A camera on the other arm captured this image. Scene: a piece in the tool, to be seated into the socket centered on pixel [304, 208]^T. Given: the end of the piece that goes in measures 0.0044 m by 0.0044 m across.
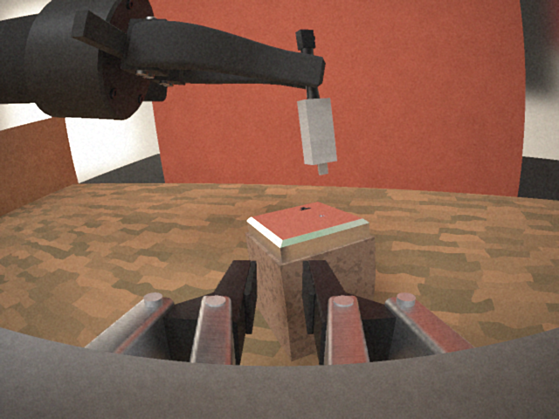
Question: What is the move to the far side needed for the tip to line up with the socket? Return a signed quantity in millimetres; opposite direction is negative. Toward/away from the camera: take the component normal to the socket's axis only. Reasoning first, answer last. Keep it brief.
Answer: Tip at (322, 174), socket at (304, 208)
Gap along the axis ≈ 15.4 mm
Pushed straight in, it lands at (325, 204)
Its miss has a component of 1.6 px to the far side
Scale that way ≈ 0.54 px/mm
Offset = 1.6 / 0.54 = 3.0 mm
=> -3.0

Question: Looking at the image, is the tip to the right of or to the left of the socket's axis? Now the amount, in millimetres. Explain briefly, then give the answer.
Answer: Tip at (322, 174), socket at (304, 208)
Gap along the axis ≈ 15.4 mm
Pushed straight in, it lands at (325, 204)
Its miss has a component of 21.2 px right
Scale that way ≈ 2.04 px/mm
Offset = 21.2 / 2.04 = 10.4 mm
=> right, 10.4 mm
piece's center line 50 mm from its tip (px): (309, 70)
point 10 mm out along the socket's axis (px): (301, 188)
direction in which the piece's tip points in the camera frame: [0.13, 0.95, 0.28]
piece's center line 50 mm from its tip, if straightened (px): (309, 70)
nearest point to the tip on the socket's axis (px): (300, 177)
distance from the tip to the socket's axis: 10.8 mm
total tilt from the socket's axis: 0 degrees
